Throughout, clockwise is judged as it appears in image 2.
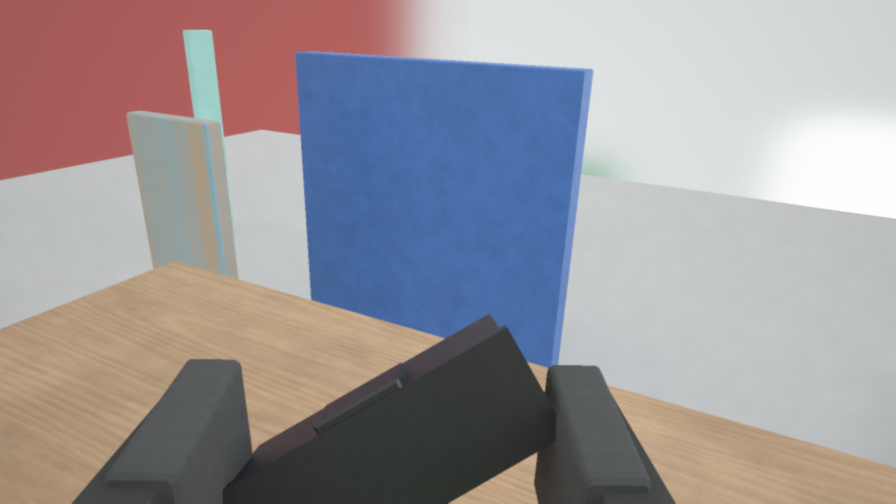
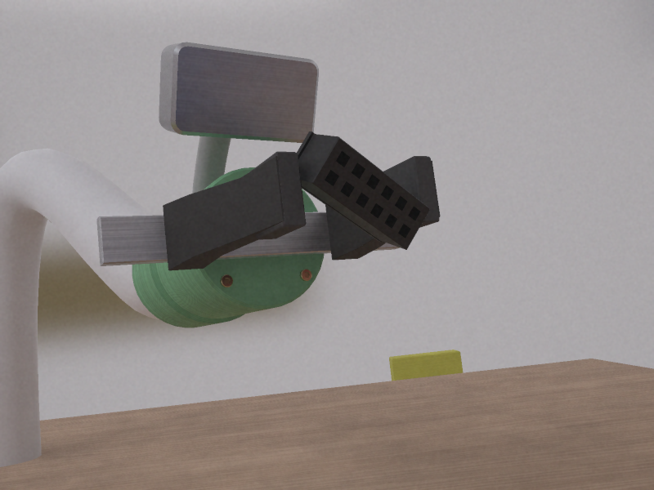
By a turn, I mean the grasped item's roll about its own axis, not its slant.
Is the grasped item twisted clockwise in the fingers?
yes

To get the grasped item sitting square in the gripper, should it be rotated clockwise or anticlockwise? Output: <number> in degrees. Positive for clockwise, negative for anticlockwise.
-30.9
